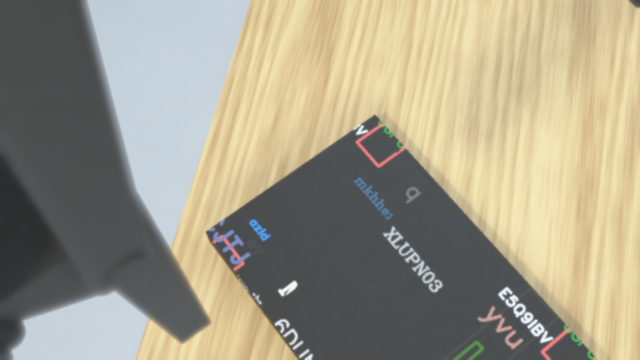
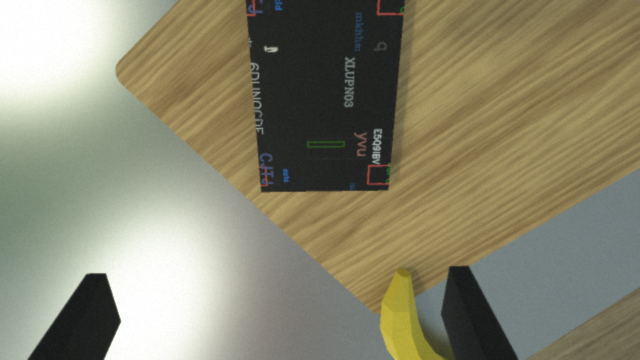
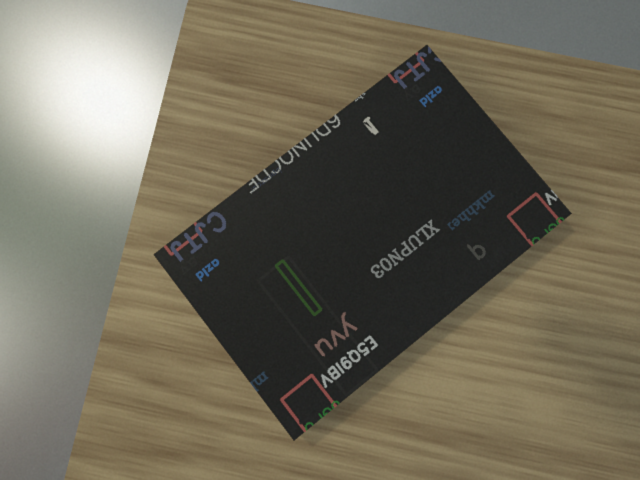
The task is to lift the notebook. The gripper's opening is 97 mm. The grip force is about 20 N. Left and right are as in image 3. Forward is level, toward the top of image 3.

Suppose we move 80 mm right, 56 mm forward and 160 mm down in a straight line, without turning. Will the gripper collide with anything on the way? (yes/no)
no
